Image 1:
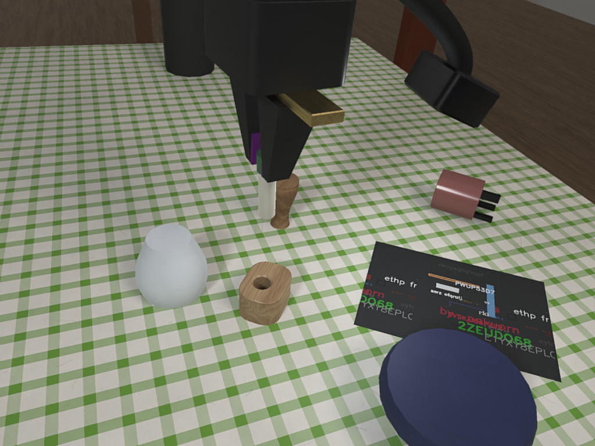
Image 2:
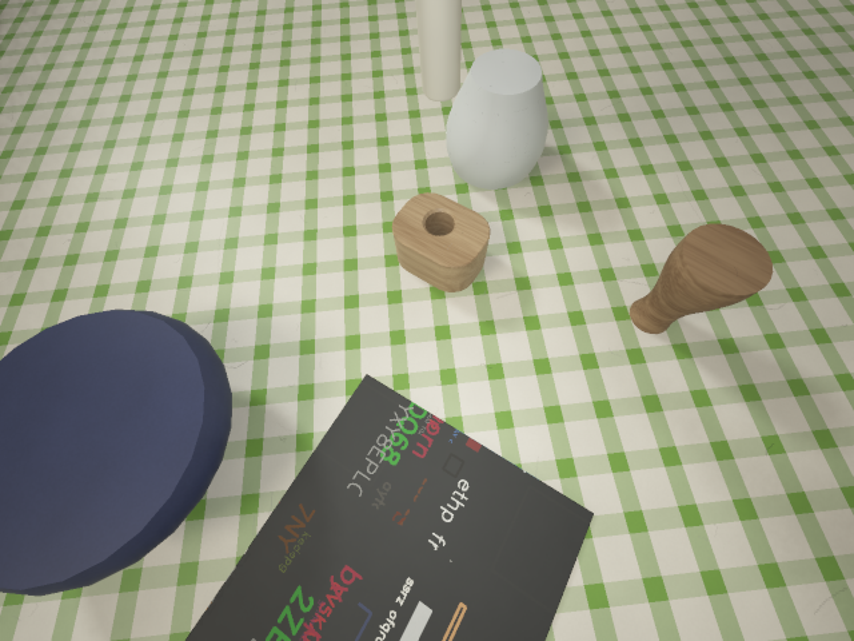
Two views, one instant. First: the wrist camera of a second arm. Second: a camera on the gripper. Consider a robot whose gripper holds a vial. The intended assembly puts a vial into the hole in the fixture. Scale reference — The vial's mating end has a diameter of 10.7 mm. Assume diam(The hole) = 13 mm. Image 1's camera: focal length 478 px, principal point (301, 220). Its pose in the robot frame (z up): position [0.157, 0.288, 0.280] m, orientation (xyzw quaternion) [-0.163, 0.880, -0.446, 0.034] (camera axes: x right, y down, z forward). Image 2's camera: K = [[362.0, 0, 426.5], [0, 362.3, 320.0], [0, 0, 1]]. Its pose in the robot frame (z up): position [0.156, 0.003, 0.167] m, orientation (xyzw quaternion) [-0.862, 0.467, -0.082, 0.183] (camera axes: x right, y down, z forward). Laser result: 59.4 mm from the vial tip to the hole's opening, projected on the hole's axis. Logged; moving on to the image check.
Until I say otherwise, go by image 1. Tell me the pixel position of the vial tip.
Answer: (266, 214)

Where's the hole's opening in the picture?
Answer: (262, 282)

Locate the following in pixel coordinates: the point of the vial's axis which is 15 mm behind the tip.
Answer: (267, 196)

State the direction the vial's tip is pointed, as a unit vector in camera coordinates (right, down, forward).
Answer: [-0.06, 0.77, 0.64]

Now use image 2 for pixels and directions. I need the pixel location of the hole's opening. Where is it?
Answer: (439, 222)

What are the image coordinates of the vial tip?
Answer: (441, 90)

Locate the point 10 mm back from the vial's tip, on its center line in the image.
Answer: (440, 52)

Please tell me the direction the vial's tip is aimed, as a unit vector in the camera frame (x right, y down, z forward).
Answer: [0.07, 0.42, 0.90]

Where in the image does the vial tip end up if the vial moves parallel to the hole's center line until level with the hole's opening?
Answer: (440, 223)

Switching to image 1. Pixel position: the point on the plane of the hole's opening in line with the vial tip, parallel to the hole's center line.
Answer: (263, 281)

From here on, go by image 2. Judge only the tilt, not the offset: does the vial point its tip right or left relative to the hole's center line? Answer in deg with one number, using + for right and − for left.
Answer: 2

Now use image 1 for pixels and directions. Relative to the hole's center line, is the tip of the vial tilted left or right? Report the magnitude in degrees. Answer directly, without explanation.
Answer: 1 deg right
